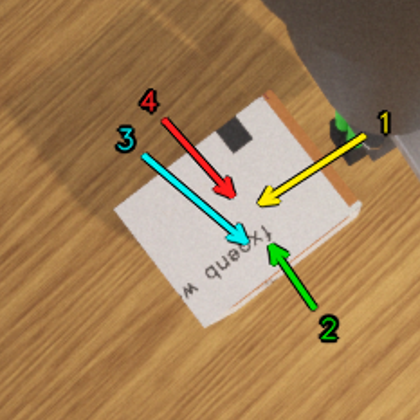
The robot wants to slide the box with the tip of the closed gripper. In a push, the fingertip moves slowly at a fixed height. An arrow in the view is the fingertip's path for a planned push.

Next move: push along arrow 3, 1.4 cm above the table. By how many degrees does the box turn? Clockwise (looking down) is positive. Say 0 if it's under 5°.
-26
